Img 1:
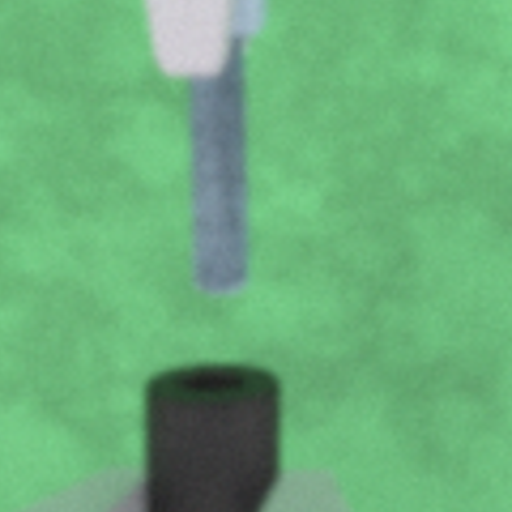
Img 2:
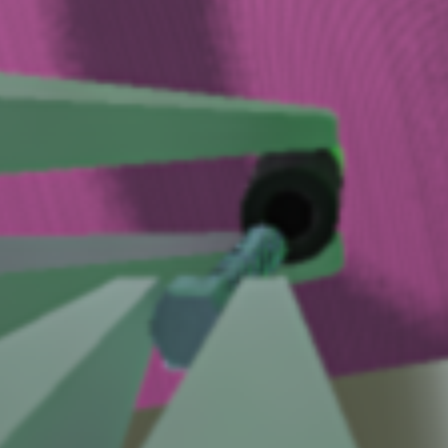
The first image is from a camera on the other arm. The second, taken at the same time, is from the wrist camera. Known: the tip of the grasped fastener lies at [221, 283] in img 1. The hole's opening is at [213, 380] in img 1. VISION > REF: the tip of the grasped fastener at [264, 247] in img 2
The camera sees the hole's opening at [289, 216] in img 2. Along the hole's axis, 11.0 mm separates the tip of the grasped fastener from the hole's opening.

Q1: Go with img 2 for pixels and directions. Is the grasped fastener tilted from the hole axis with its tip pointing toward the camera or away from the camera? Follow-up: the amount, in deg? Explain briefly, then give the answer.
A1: Tip at [264, 247]
30 mm back along its center line: [194, 324]
If it were straight, that would be at [243, 323]
The difference has a component of 15.2 px away from the camera
At about 8.74 px/mm, that's 15.2 / 8.74 = 1.7 mm
Its back end leans asin(1.7 / 30) = 3° that way, so its tip points toward the camera
So: 3° toward
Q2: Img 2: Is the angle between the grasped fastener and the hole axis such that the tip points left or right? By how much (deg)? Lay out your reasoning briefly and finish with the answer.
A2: Tip at [264, 247]
30 mm back along its center line: [194, 324]
If it were straight, that would be at [243, 323]
The difference has a component of 47.2 px left
At about 8.81 px/mm, that's 47.2 / 8.81 = 5.4 mm
Its back end leans asin(5.4 / 30) = 10° that way, so its tip points right
So: 10° right
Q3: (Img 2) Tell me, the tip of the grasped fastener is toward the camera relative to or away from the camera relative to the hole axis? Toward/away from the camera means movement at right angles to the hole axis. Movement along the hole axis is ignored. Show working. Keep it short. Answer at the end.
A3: Img 2: tip at [264, 247], hole at [289, 216]
Img 1: tip at [221, 283], hole at [213, 380]
Let g be the gap along the axis, d the offset away from img 2's camera, and s the offset to the right in img 2
s ≈ -2.2 mm
In img 2 it looks 4.8 mm out along the axis: 0.26 g + 0.96 d + 0.02 s = 4.8
In img 1 it looks 9.8 mm out along the axis: 0.96 g - 0.12 d + 0.26 s = 9.8
Solving: g = 11.1 mm, d = 2.1 mm
So: away
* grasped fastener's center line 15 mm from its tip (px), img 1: [218, 144]
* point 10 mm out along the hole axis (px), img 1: [213, 286]
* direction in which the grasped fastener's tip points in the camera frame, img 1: [-0.01, 0.97, 0.24]
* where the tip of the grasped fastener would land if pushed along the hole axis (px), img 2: [270, 225]
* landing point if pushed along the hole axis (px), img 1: [221, 388]
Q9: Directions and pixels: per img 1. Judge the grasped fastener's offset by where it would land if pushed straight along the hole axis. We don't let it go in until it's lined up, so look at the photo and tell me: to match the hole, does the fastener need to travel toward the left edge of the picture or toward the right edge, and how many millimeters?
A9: Toward the left edge, 0.9 mm
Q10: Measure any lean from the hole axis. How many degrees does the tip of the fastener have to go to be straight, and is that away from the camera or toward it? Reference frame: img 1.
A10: 11°, toward the camera
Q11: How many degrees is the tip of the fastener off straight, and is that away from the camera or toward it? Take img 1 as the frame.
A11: 11°, away from the camera
